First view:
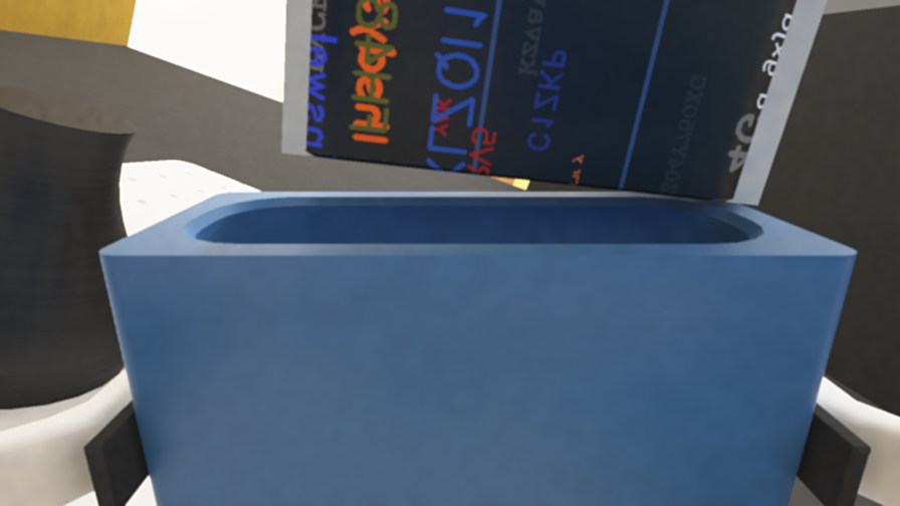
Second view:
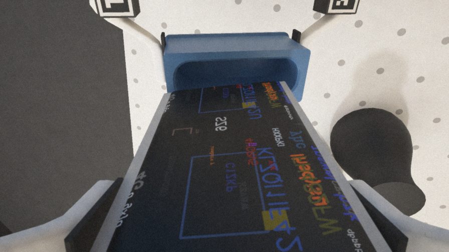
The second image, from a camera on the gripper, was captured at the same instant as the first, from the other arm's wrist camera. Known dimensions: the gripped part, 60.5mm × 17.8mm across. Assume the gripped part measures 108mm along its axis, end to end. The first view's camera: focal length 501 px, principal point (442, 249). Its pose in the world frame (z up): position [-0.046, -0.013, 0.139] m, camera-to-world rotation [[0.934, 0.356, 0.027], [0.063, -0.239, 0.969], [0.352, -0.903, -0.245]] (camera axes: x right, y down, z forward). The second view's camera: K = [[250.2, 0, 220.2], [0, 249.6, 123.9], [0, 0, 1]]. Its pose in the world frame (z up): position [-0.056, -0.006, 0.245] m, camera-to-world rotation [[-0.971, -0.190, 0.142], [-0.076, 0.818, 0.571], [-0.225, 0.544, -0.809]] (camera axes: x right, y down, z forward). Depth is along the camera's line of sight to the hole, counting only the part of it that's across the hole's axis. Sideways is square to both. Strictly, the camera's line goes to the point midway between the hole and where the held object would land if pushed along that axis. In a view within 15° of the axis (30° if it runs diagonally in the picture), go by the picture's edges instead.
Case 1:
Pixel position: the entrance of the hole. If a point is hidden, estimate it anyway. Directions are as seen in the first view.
(470, 216)

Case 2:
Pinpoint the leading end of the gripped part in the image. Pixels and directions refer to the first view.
(516, 168)

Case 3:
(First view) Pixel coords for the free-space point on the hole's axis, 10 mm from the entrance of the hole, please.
(471, 130)

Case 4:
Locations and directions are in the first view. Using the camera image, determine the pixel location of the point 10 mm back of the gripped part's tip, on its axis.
(529, 91)

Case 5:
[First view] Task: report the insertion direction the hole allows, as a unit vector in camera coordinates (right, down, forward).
[0.00, 0.95, 0.31]

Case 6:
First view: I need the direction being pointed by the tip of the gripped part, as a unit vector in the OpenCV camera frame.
[-0.13, 0.94, 0.32]

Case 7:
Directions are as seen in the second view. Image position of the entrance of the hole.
(238, 80)

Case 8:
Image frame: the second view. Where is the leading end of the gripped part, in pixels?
(226, 101)

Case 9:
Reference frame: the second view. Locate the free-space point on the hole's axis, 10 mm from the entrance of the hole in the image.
(242, 87)

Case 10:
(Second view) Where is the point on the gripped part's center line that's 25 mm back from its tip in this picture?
(227, 127)

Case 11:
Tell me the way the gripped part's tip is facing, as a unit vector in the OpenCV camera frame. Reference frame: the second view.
[-0.01, -0.51, 0.86]

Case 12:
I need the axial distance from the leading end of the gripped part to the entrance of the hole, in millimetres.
4.2

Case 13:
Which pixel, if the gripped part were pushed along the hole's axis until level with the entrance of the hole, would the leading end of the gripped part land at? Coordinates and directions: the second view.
(225, 98)

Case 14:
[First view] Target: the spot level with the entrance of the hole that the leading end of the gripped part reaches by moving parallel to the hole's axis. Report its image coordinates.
(514, 198)

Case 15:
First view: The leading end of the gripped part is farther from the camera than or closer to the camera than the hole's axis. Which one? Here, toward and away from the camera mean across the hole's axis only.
Farther

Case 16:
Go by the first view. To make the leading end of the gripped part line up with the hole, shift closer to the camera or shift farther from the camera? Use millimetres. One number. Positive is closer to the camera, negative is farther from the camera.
10.3

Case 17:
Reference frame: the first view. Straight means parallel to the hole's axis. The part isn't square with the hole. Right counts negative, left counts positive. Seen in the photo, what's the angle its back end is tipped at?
-7°

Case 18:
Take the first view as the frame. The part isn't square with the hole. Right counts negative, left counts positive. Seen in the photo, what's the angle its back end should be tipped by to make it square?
7°

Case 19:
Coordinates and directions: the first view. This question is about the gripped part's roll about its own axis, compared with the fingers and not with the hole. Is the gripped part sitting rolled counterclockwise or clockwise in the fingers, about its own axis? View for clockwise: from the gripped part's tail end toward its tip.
Counterclockwise

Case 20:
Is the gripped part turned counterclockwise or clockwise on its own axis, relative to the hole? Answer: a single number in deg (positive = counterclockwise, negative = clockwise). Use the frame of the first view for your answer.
6

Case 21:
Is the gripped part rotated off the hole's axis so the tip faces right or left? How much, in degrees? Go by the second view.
7° right

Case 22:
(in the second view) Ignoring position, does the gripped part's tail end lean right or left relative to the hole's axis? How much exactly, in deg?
7° left

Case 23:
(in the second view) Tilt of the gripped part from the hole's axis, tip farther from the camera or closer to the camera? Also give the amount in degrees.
3° farther
